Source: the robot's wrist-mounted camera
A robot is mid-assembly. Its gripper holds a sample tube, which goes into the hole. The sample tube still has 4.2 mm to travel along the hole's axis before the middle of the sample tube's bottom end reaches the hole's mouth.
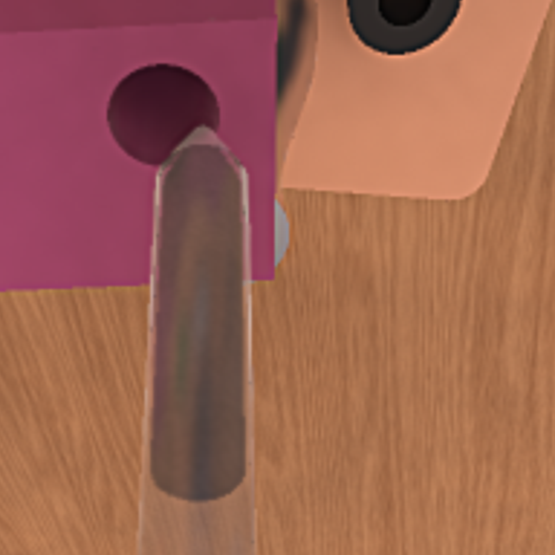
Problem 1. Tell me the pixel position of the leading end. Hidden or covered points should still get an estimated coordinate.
(202, 136)
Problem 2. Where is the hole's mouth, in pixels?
(163, 117)
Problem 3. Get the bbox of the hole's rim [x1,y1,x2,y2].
[107, 64, 219, 166]
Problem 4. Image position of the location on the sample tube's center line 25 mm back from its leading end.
(200, 259)
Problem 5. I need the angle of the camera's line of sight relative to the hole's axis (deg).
35
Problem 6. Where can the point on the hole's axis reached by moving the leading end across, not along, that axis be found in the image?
(163, 137)
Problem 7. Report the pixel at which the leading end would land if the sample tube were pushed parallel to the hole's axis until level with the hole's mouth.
(202, 117)
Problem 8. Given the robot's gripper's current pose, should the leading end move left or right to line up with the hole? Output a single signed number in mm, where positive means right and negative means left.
-5
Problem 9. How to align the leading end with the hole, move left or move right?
Left
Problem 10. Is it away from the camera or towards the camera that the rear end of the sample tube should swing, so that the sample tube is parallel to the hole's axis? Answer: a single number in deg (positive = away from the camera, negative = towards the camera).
2
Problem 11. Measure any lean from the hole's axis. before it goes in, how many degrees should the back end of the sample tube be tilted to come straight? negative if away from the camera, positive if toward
-2°
